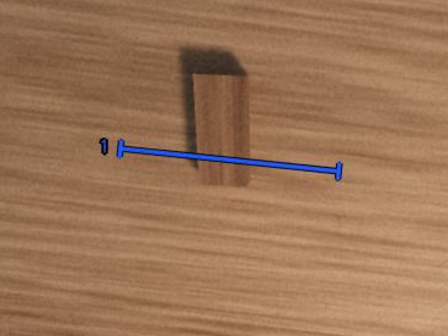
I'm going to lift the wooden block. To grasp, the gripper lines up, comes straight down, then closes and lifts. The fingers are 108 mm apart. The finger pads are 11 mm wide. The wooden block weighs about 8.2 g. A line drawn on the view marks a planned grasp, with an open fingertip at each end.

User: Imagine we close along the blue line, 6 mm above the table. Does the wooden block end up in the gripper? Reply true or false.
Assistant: true
